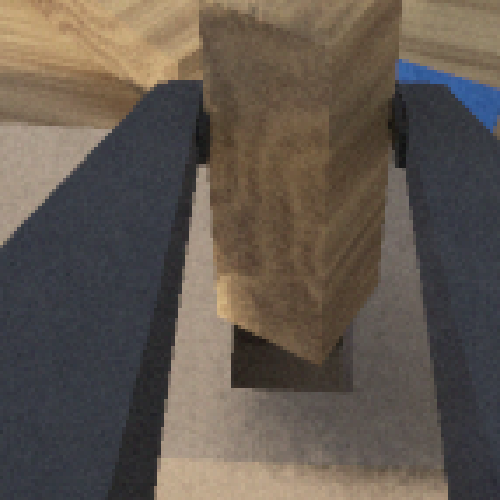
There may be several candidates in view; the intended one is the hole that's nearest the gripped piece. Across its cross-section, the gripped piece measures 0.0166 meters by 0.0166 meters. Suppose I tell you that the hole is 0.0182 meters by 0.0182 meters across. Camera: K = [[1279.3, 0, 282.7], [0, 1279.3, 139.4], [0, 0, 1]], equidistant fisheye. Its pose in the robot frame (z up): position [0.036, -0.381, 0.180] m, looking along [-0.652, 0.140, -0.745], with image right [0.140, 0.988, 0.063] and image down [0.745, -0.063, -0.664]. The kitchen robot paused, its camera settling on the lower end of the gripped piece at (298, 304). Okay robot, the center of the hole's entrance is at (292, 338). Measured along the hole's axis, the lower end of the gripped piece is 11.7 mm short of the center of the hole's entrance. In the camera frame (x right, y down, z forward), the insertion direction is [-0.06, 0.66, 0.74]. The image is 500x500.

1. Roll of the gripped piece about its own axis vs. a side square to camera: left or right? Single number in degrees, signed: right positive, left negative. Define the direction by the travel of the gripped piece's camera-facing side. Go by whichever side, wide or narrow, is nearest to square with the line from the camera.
-30

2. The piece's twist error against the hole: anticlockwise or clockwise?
The twist error is clockwise.

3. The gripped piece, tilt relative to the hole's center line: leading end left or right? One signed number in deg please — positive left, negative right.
-4

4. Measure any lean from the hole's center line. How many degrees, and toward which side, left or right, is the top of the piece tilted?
4 degrees, left

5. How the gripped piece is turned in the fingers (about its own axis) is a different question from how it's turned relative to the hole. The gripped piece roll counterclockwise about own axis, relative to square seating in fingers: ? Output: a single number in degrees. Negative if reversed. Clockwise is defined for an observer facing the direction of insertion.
-31

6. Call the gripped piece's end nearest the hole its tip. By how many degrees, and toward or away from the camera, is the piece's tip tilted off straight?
2 degrees, toward the camera.

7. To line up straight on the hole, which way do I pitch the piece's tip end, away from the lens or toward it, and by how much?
Away from the lens, 2°

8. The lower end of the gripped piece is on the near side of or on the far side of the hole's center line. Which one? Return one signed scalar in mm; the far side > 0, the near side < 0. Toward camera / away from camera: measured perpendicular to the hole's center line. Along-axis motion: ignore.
-1.7

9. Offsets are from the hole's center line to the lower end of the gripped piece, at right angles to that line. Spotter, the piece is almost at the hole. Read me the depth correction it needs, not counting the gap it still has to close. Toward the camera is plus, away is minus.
-1.7 mm

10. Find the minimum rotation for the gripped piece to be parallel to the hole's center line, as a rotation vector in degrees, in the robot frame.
[-3, 3, 0]

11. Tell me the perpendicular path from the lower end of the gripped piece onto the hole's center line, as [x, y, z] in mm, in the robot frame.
[-1.7, 0.2, 0.0]

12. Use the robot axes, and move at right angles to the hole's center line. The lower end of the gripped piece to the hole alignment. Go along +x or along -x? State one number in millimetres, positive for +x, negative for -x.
-1.7

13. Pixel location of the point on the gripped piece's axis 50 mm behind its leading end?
(302, 38)

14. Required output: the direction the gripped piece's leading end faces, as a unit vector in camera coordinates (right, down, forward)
[0.00, 0.70, 0.72]

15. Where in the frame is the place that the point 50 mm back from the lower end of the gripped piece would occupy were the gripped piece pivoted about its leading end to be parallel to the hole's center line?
(330, 52)

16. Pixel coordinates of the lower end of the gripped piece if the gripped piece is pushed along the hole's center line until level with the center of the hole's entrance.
(292, 348)
